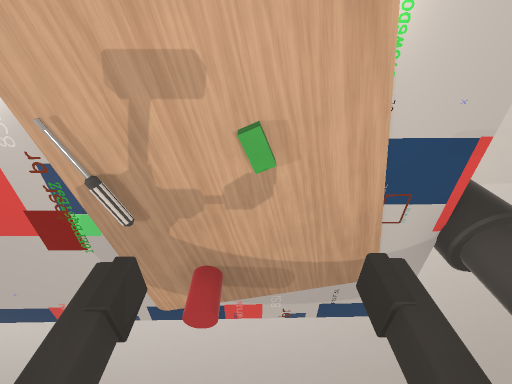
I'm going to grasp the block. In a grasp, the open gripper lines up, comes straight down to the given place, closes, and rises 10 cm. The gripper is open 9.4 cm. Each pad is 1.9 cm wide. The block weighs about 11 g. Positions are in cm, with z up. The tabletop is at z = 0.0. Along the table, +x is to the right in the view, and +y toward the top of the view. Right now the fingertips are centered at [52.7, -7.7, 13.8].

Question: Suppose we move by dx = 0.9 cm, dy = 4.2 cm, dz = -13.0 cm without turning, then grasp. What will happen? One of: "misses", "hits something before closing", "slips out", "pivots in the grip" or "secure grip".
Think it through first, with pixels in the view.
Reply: Open fingertips: [202, 103] and [321, 102]
Their height above the table: 0.9 cm
Way in: clear.
Between the pads: nothing. They close 0.7 cm to the side of it.
Answer: misses
